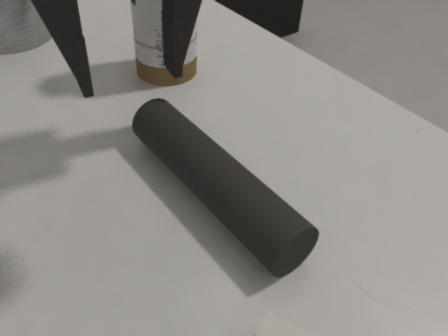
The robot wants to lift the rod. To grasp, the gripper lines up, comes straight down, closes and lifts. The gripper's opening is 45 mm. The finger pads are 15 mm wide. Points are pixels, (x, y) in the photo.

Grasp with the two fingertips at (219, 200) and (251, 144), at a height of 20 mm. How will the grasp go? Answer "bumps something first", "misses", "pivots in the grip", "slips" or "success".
bumps something first
